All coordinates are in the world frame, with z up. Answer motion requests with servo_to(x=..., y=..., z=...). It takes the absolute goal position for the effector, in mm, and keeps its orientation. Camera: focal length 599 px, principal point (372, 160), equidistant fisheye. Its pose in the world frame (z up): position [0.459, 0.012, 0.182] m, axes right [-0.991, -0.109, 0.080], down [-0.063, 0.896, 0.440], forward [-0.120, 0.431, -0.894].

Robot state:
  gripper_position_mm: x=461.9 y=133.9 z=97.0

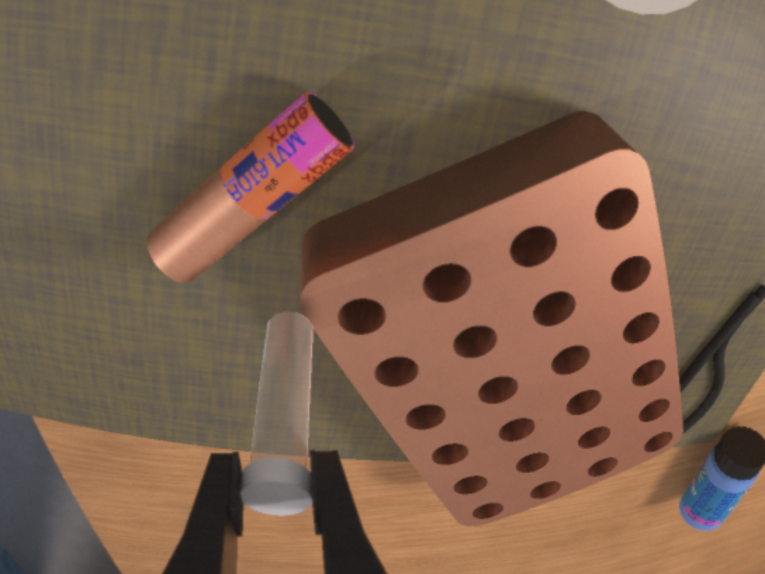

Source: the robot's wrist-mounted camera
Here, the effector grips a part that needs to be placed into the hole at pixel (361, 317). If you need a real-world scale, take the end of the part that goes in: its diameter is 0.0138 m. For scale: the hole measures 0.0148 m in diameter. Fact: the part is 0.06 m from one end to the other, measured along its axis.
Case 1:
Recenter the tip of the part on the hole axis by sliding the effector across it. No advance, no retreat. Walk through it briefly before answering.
Now at x=461.9 y=133.9 z=97.0
Move by x=-21.5 y=-2.7 z=0.0
x: 461.9 - 21.5 = 440.4
y: 133.9 - 2.7 = 131.2
z: 97.0 + 0.0 = 97.0
Final answer: servo_to(x=440.4, y=131.2, z=97.0)

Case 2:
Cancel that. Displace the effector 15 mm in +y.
servo_to(x=461.9, y=148.9, z=97.0)
